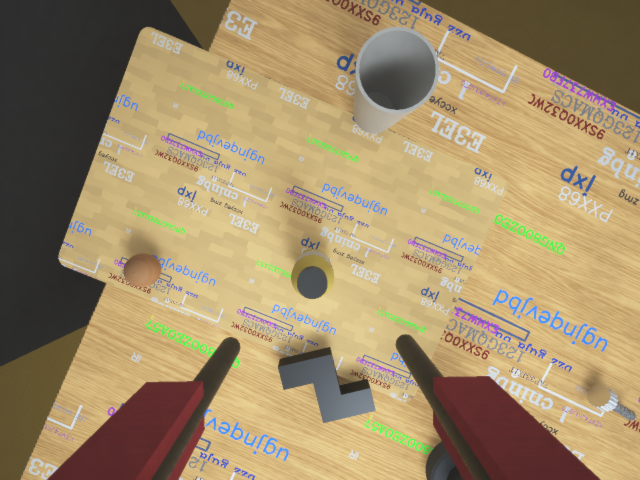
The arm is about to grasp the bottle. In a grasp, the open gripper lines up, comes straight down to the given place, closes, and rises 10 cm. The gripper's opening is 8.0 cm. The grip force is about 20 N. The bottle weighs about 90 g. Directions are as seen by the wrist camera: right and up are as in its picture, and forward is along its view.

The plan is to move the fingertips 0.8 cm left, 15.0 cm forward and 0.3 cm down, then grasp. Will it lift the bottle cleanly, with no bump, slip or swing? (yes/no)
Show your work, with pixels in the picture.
Open fingertips: (269, 299) and (352, 298)
Their height above the table: 8.3 cm
Way in: clear.
The fingers overlap it by 1.9 cm from their tips.
They meet a corner or a slope.
That's too steep for friction to hold.
Answer: no

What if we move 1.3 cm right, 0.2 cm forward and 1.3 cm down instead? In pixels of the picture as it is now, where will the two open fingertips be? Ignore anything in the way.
(266, 370) and (418, 368)

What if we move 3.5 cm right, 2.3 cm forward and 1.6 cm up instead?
(310, 307) and (446, 305)

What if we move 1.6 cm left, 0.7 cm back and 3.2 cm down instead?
(204, 416) and (366, 413)

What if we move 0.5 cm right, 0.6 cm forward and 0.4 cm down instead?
(252, 350) and (401, 347)

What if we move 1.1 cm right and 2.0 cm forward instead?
(267, 335) and (406, 333)

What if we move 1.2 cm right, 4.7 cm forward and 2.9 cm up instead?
(275, 279) and (396, 277)
